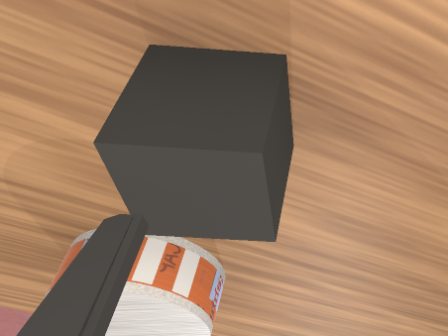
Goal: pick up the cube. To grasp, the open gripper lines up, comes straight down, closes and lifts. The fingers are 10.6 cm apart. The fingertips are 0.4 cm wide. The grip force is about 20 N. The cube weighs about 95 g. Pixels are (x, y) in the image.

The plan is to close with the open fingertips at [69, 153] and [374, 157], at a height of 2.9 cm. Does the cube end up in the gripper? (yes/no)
yes
